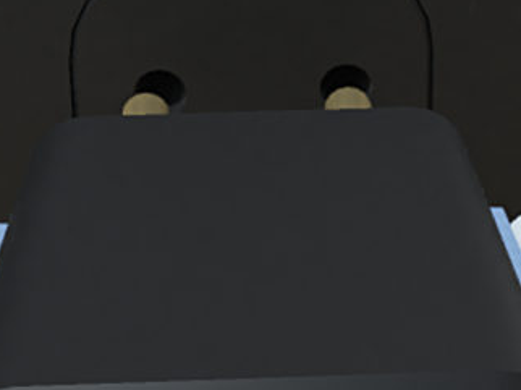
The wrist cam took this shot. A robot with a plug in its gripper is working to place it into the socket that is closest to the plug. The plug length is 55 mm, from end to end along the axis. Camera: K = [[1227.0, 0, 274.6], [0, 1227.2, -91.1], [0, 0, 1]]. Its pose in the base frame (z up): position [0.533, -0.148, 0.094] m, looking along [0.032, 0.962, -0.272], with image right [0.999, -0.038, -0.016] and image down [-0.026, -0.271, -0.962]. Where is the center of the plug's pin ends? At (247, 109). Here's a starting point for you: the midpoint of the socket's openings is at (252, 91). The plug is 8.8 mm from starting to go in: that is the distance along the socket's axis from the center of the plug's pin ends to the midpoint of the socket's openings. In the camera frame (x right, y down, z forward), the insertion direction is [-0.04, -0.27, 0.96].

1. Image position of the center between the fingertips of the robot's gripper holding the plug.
(251, 274)
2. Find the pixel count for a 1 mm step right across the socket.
9.8
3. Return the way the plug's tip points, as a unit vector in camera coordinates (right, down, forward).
[-0.03, -0.27, 0.96]
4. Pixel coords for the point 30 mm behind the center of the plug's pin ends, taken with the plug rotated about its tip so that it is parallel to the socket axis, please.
(253, 290)
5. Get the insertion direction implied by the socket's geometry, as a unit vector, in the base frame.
[0.00, 1.00, 0.00]
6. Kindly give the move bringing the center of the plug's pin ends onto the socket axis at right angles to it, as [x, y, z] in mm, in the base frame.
[0.7, 0.0, -2.1]
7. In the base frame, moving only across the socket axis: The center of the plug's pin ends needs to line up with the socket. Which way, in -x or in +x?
+x
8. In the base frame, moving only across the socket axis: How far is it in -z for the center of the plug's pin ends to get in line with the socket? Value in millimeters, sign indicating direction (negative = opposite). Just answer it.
2.1
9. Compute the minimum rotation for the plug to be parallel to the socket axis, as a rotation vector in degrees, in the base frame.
[0, 0, 0]
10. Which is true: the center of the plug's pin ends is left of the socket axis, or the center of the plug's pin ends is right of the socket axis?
Left
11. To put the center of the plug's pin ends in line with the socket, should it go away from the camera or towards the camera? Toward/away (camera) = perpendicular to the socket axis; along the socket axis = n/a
Away
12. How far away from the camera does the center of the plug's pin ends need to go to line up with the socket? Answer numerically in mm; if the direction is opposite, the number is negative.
2.1
